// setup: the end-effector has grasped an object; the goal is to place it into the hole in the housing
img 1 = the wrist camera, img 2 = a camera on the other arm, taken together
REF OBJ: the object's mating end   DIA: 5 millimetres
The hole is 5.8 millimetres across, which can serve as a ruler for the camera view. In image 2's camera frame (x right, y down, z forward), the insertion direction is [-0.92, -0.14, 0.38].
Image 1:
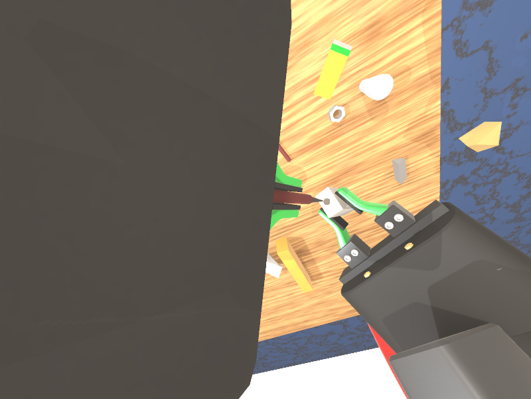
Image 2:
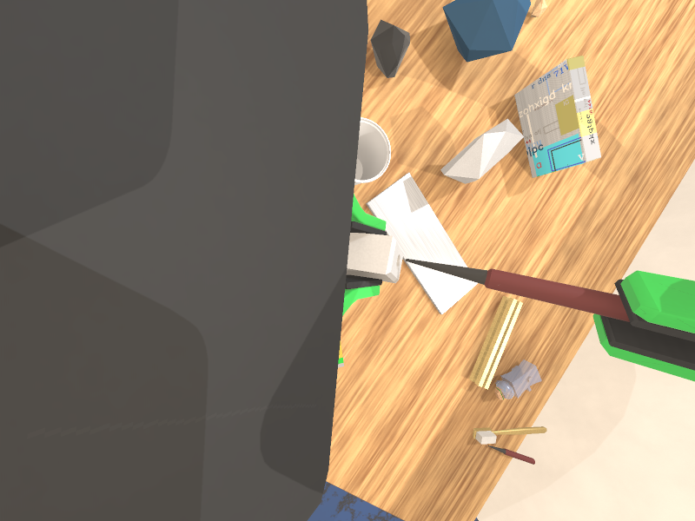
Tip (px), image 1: [322, 200]
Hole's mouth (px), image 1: [326, 201]
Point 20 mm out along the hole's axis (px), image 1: [315, 201]
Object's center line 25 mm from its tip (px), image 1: [309, 199]
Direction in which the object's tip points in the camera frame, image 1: [0.60, 0.04, 0.80]
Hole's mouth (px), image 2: [398, 262]
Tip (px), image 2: [406, 259]
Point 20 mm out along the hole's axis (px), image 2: [455, 270]
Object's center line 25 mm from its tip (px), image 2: [478, 275]
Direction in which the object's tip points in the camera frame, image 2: [-0.89, -0.22, 0.41]
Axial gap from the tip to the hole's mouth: 2 mm
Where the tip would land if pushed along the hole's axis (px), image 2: [399, 258]
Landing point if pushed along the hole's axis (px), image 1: [323, 200]

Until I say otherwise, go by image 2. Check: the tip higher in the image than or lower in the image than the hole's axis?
Higher

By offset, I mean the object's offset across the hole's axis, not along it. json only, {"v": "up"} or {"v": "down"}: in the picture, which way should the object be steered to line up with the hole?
{"v": "down"}

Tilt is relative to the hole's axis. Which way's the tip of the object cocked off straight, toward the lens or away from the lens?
Away

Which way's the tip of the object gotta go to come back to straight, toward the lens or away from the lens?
Toward

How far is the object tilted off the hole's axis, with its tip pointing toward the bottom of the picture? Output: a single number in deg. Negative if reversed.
-5.1

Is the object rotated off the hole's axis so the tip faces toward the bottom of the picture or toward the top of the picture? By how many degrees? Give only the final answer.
Up, 5.1°

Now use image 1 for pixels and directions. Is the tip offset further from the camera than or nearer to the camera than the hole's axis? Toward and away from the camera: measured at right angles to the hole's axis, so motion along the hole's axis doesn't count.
Further

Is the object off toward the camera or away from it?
away
